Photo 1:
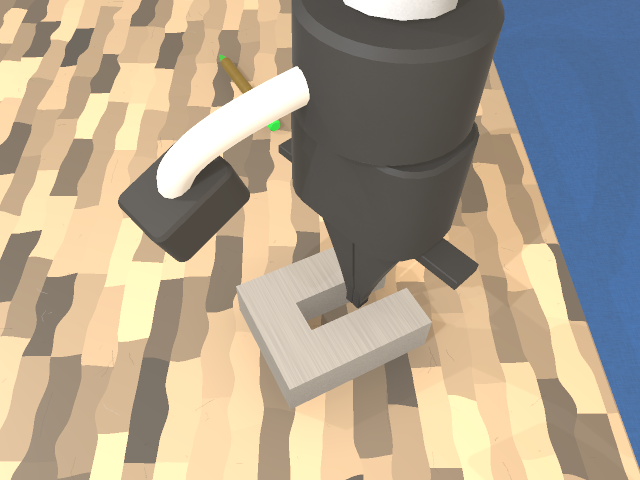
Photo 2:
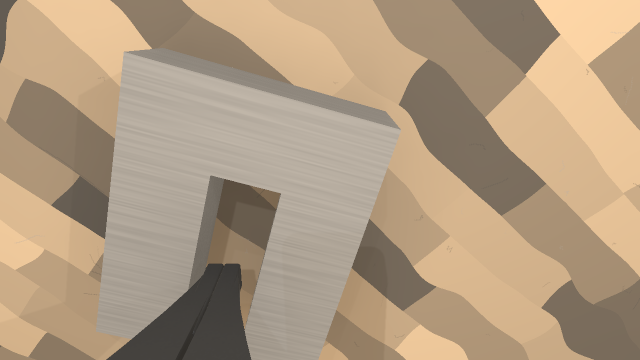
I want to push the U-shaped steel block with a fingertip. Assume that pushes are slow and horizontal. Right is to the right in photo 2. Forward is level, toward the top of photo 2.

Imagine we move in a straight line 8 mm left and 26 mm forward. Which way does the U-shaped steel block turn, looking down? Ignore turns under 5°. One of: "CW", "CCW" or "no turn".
CW

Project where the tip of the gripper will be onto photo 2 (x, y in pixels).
(192, 201)

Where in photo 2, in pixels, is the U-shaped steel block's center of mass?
(243, 212)

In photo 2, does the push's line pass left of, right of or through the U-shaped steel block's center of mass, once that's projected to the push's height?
Left of it

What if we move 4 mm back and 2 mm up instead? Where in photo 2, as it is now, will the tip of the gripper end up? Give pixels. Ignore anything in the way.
(225, 288)
